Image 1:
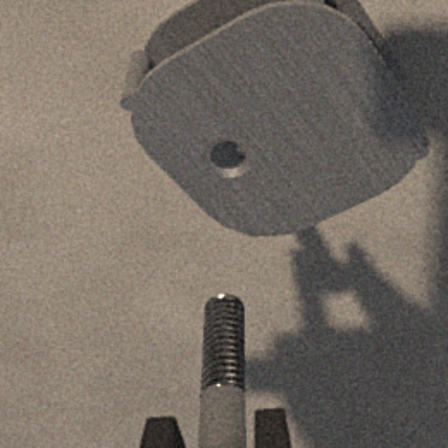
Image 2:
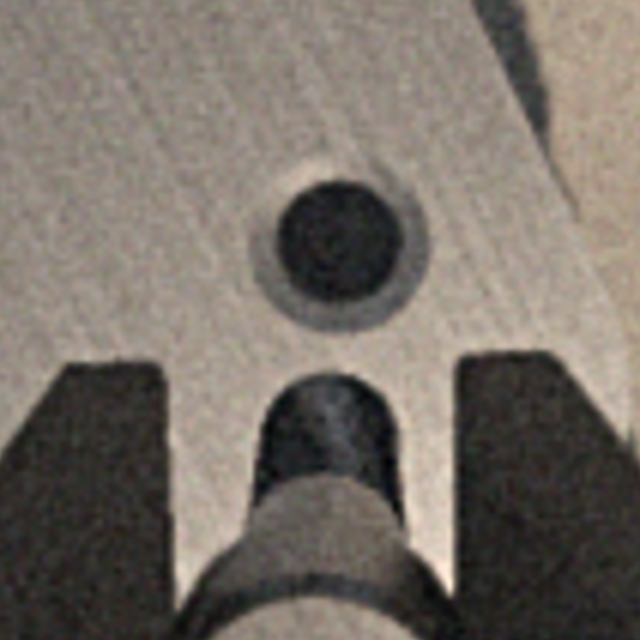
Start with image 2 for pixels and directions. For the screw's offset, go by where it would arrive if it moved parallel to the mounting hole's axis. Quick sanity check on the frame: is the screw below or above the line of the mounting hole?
Below
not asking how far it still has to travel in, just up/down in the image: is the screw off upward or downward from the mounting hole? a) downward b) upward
a
